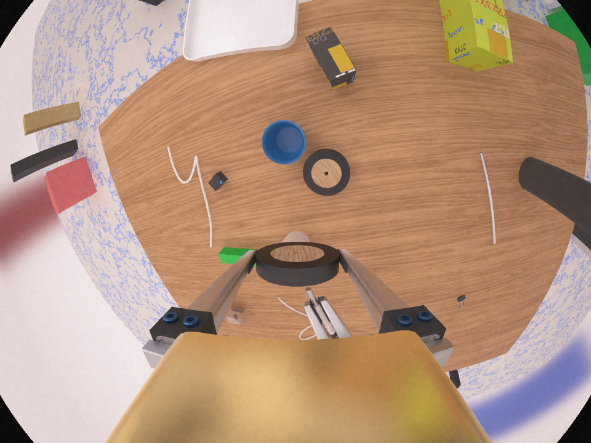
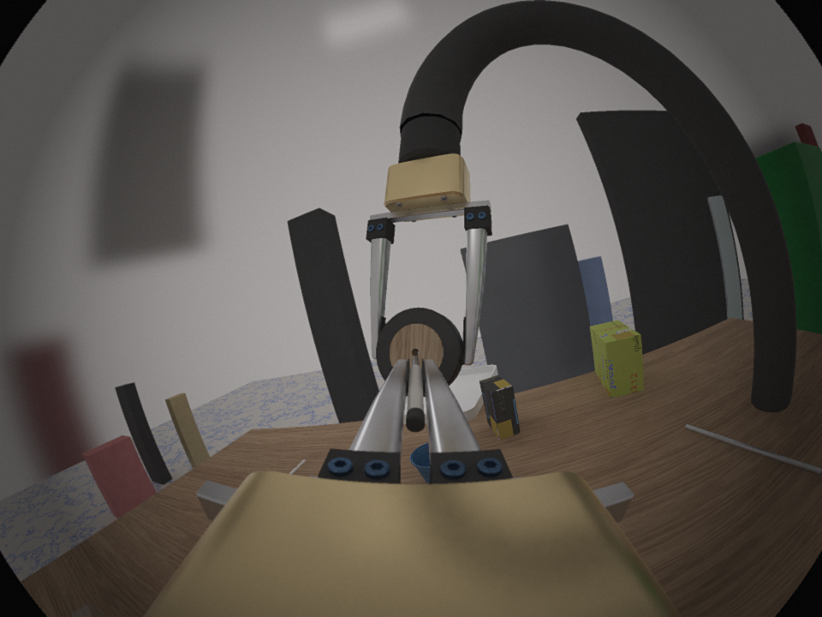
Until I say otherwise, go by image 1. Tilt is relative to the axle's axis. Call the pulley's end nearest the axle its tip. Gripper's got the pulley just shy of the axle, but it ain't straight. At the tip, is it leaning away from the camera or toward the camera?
Toward
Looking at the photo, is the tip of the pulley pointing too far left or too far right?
It's pointing too far left.
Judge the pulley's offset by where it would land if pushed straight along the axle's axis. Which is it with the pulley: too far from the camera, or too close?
Too far from the camera, 2.1 mm.
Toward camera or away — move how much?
2.1 mm toward the camera.
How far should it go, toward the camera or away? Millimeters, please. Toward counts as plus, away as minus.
+2.1 mm
